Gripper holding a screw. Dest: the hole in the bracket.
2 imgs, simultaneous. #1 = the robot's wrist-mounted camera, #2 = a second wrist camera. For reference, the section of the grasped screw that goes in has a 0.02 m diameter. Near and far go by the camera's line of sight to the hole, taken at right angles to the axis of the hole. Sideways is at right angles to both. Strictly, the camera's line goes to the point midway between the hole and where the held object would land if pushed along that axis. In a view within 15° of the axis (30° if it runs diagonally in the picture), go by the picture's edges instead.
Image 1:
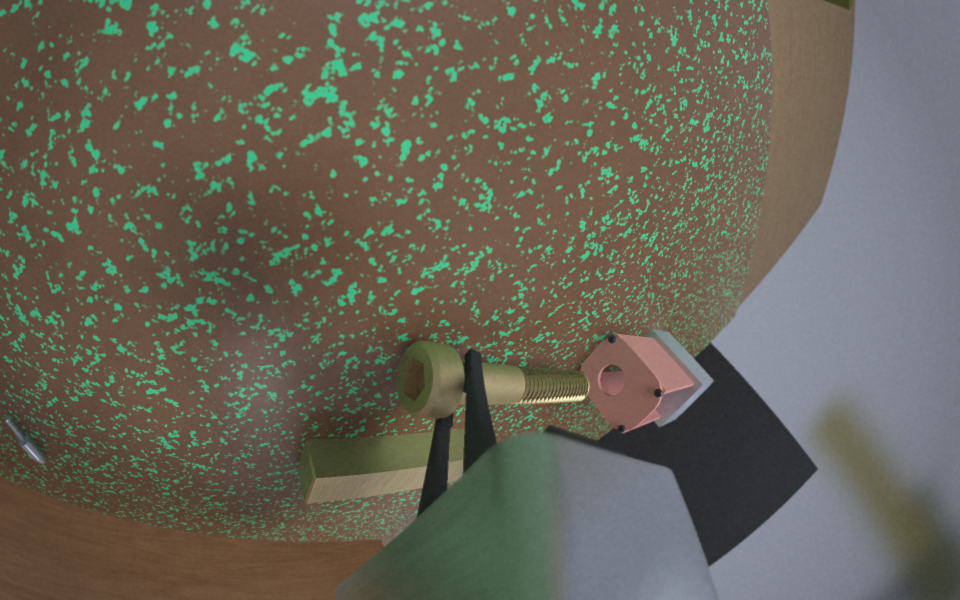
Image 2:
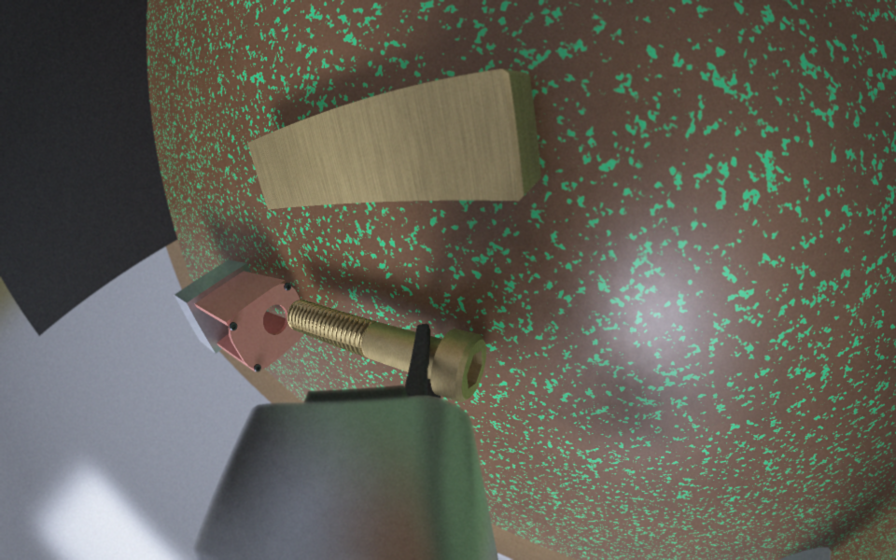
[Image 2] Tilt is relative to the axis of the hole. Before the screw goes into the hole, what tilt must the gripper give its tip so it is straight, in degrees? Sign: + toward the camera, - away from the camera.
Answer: -3.9°
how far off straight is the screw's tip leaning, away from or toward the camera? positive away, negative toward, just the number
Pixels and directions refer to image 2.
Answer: -3.9°
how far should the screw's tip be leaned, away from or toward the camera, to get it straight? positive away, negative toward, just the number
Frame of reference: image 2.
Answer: +3.9°
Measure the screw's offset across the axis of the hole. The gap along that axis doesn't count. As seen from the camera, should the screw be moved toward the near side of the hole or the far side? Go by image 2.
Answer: far
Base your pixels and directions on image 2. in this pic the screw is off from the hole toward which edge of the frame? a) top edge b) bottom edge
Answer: a
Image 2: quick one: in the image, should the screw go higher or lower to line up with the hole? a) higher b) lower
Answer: b
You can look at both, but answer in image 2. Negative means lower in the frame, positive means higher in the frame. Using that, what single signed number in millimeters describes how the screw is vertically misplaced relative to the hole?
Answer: +8.2 mm
